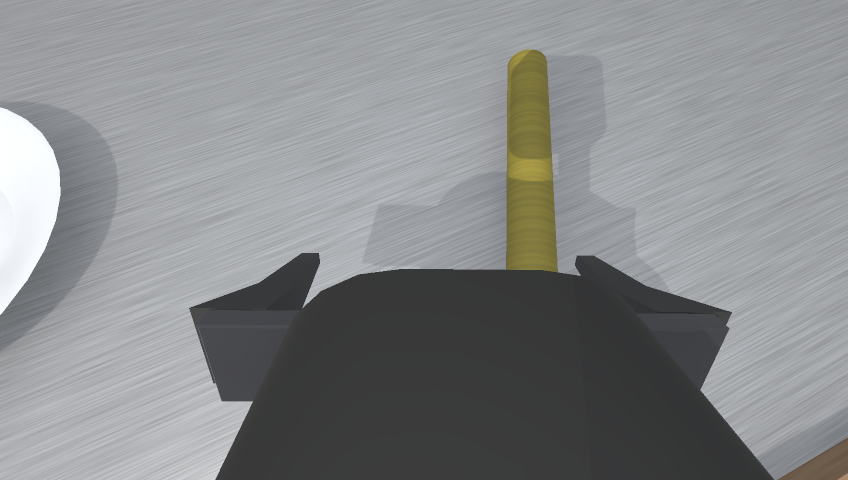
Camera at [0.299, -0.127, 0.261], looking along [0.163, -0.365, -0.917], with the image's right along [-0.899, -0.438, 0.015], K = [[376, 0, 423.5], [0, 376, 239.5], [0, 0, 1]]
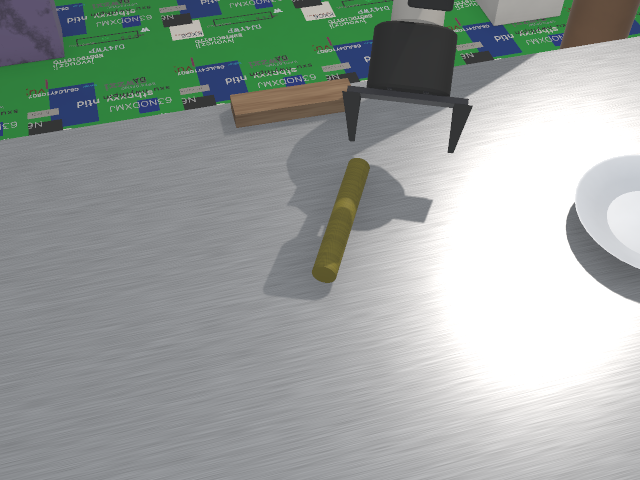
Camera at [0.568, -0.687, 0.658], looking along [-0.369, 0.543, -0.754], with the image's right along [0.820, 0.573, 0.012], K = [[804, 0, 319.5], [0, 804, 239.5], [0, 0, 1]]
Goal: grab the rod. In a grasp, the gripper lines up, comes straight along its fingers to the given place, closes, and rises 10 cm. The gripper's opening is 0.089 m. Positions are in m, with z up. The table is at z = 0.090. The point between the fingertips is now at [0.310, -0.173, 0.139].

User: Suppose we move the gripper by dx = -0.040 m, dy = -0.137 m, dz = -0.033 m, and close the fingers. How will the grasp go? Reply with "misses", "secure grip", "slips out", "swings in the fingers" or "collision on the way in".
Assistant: collision on the way in
